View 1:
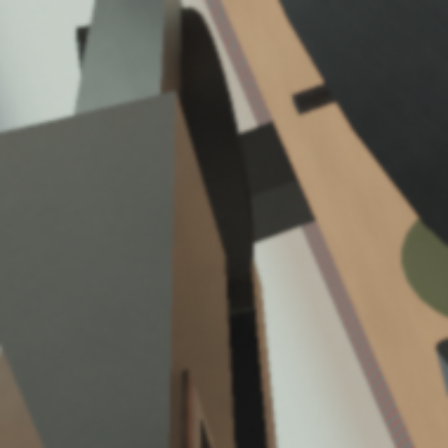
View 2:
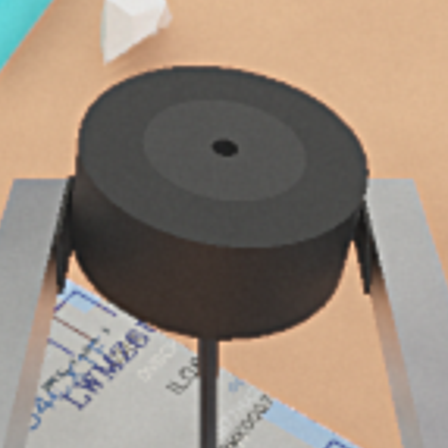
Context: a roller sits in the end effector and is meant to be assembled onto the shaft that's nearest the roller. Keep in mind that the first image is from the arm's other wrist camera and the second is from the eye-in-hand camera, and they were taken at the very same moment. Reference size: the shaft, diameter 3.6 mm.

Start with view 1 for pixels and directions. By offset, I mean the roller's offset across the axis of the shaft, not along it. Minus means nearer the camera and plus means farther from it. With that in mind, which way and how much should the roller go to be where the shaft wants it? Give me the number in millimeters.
+2.7 mm
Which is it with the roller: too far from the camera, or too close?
Too close to the camera, 2.7 mm.
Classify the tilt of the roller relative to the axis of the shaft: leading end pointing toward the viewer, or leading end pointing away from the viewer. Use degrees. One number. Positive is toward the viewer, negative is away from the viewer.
-1
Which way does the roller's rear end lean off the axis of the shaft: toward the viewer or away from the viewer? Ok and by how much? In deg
1 deg toward
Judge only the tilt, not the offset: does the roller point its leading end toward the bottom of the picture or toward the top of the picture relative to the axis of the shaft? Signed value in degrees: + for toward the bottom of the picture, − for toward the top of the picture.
9
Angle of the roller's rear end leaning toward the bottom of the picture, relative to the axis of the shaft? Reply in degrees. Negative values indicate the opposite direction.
-9
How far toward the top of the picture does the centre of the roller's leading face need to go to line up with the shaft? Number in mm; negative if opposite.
1.4
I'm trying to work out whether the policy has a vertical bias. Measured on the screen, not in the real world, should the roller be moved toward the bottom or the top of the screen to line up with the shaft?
Top
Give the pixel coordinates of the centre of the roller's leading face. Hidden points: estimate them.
(220, 141)
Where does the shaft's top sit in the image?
(296, 104)
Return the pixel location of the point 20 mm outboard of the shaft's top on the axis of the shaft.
(178, 147)
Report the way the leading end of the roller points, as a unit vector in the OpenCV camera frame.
[0.97, -0.19, 0.13]
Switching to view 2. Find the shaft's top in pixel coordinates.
(207, 287)
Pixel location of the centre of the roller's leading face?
(207, 242)
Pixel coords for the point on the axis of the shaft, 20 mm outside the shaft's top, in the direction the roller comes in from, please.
(207, 200)
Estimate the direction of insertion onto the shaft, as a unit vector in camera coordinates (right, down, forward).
[-0.01, 0.76, 0.66]
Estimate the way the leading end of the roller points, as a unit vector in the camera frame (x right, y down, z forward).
[-0.15, 0.79, 0.60]
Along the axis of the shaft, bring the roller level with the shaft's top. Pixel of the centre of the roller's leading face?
(208, 301)
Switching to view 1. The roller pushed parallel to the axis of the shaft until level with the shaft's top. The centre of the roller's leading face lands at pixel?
(302, 112)
